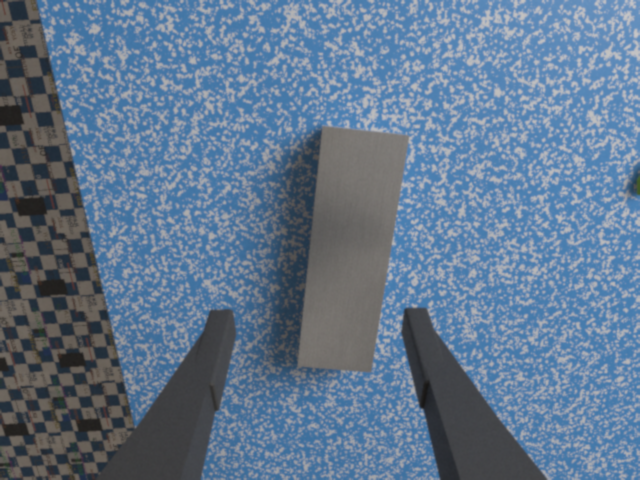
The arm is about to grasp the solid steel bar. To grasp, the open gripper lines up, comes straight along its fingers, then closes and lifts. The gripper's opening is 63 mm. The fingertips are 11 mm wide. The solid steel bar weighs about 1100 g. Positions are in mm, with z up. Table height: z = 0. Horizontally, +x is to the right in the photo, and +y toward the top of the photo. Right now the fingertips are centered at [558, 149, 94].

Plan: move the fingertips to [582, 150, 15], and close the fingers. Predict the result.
It's held firmly, and lifts cleanly.
